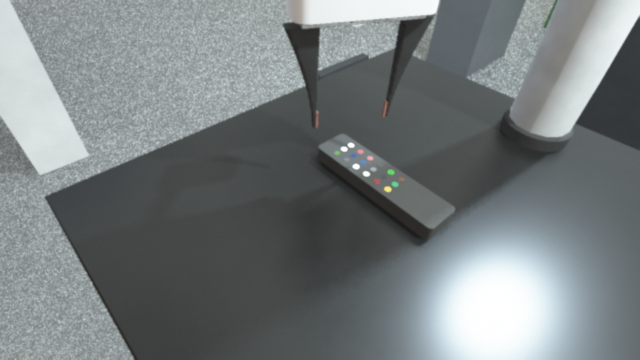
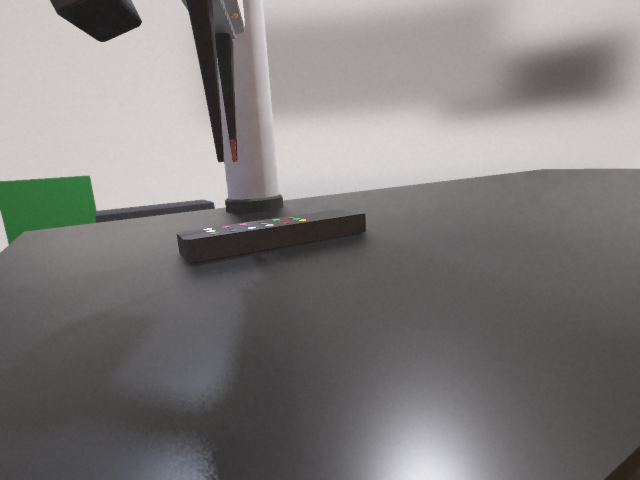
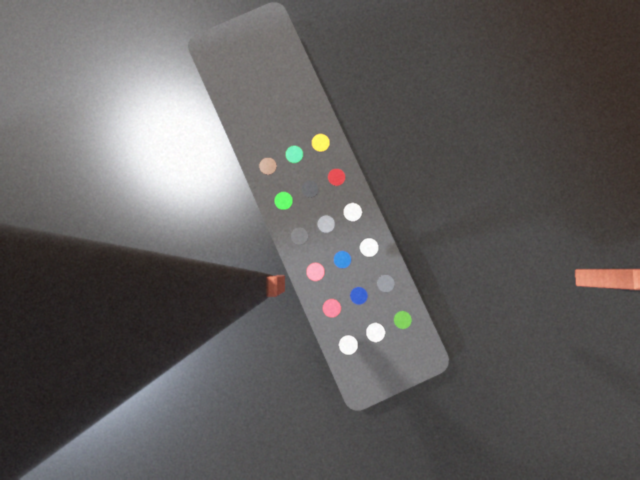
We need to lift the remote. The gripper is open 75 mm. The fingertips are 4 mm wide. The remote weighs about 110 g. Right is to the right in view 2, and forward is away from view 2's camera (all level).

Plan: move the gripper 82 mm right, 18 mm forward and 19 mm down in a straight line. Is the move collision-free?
Yes.
